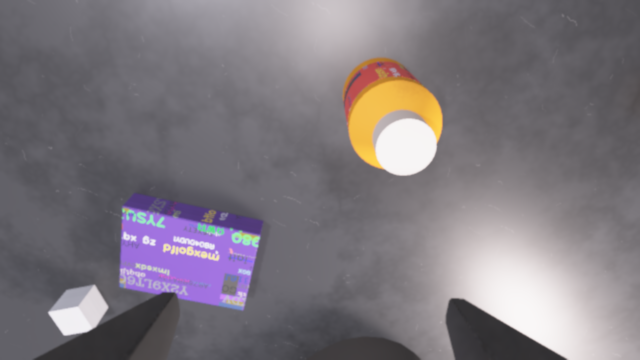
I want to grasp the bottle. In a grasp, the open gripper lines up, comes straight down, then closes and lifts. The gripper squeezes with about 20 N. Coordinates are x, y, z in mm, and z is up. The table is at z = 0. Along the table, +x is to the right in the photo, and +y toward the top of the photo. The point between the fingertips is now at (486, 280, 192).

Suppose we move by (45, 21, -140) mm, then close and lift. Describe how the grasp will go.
It's held firmly, and lifts cleanly.

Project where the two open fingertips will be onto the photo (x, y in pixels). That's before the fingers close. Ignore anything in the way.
(332, 95) and (462, 99)
